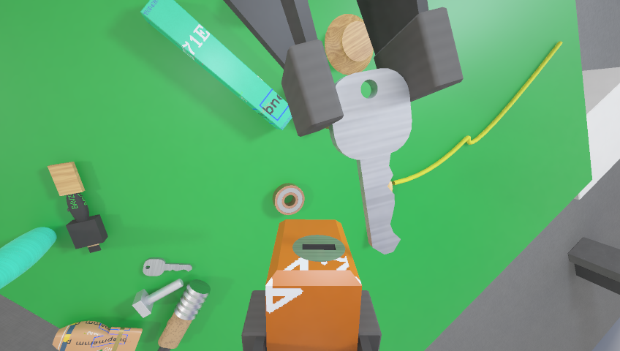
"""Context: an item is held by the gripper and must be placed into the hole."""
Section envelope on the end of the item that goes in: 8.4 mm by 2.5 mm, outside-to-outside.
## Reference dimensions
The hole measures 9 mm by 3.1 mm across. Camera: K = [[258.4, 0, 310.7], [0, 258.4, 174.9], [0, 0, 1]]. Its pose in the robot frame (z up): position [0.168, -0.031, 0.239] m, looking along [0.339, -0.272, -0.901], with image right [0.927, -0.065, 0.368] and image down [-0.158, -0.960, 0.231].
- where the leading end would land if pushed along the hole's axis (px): (386, 252)
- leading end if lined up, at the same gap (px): (318, 245)
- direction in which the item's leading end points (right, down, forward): [0.19, 0.95, 0.26]
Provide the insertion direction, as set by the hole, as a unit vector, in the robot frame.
[-0.09, -1.00, 0.00]
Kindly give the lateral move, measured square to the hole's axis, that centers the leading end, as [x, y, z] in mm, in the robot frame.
[-15.9, 1.5, -8.4]
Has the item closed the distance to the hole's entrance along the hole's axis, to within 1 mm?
yes
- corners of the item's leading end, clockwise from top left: (380, 249), (388, 247), (393, 251), (384, 254)
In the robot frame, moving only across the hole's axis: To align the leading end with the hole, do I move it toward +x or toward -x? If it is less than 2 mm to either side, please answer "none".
-x
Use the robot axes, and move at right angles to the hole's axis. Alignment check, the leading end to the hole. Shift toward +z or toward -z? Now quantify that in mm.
-z, 8 mm
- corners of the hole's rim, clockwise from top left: (302, 244), (334, 244), (335, 250), (302, 249)
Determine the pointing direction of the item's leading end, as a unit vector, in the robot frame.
[0.11, -0.99, 0.05]
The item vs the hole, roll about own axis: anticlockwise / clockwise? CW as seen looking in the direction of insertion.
anticlockwise
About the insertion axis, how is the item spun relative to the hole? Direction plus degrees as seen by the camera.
CCW 10°
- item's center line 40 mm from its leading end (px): (366, 96)
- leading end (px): (386, 250)
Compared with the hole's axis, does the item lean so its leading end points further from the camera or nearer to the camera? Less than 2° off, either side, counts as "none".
further
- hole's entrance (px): (318, 247)
